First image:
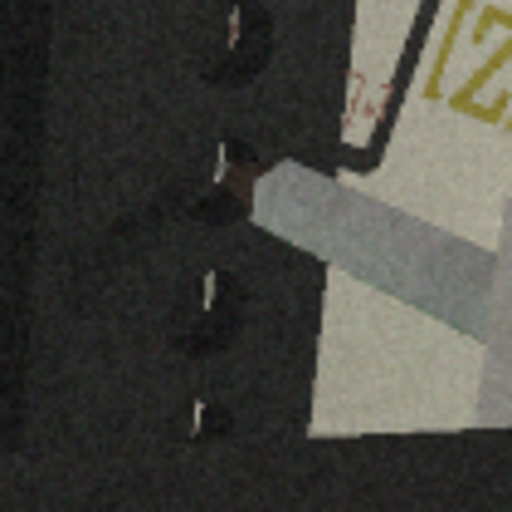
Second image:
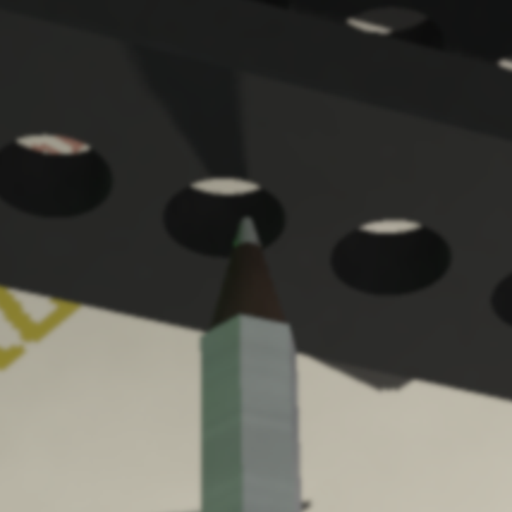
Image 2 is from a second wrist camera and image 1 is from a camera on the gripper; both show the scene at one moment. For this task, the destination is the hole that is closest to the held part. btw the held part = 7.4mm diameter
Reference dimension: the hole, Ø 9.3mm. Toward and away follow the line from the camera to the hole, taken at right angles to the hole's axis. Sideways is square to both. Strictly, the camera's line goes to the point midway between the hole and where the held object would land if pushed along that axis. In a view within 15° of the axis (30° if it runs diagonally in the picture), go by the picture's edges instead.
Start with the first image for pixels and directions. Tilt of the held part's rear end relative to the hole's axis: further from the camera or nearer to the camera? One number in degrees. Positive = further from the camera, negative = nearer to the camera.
-3
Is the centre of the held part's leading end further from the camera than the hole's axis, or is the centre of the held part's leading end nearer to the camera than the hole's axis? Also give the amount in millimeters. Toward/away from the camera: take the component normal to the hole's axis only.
1.2 mm nearer
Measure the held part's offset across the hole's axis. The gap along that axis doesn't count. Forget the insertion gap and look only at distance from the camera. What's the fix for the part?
Move it away from the camera.
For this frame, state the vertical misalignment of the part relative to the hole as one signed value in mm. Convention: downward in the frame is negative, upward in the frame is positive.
+1.1 mm
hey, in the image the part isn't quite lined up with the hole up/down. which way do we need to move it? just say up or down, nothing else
down
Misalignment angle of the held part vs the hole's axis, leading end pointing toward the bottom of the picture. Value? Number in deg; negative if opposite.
0
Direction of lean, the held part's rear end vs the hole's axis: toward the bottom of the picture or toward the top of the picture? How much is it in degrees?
0°
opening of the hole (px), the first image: (220, 181)
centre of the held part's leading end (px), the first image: (217, 166)
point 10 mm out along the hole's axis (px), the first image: (280, 211)
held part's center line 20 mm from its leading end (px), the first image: (335, 224)
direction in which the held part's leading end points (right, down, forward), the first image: [-0.61, -0.22, 0.76]
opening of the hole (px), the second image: (224, 219)
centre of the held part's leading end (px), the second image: (246, 221)
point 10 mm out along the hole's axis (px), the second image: (220, 328)
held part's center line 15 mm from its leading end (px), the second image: (249, 384)
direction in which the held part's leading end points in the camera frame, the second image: [0.02, -0.86, 0.51]
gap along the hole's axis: 0.2 mm
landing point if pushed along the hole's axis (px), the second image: (246, 219)
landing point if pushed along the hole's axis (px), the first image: (216, 166)
